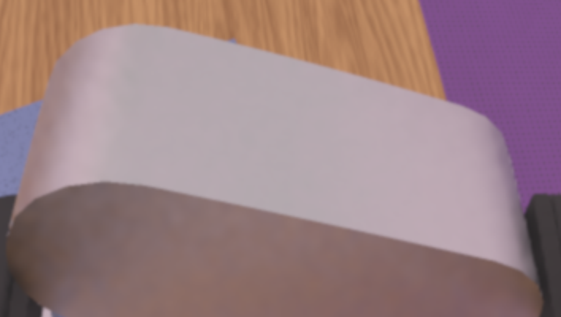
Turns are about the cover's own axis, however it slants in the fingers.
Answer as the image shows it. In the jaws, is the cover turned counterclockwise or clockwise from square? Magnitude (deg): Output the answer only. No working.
clockwise, 19°
